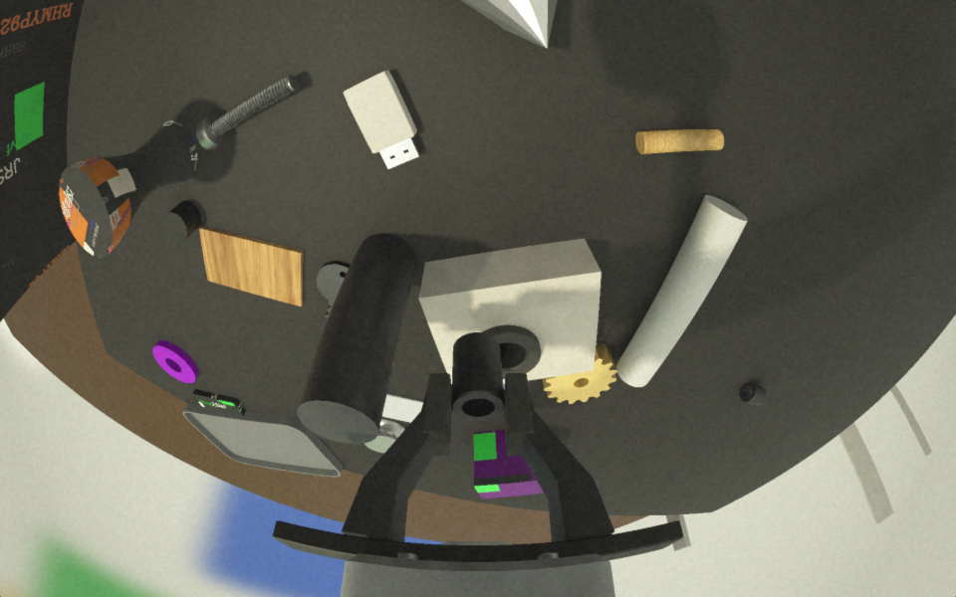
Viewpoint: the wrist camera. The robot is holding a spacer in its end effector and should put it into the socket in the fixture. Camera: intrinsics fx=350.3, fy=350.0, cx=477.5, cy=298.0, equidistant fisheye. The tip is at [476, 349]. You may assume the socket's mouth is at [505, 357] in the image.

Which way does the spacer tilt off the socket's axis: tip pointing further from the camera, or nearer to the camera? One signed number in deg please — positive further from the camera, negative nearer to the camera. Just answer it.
+2
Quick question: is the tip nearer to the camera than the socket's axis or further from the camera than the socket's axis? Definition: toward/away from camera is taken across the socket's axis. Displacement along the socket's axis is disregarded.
nearer
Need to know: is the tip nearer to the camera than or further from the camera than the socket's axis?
nearer
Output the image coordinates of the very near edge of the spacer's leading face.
[474, 332]
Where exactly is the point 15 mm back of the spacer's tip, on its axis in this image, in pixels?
[477, 377]
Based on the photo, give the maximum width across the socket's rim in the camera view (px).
40
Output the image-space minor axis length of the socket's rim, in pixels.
26
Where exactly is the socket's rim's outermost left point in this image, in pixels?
[485, 359]
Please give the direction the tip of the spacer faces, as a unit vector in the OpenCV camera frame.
[-0.03, -0.61, 0.79]
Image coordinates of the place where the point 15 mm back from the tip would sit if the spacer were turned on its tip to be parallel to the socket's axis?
[476, 377]
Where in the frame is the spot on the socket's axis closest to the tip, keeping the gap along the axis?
[508, 379]
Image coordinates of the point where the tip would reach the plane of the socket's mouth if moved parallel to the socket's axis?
[475, 326]
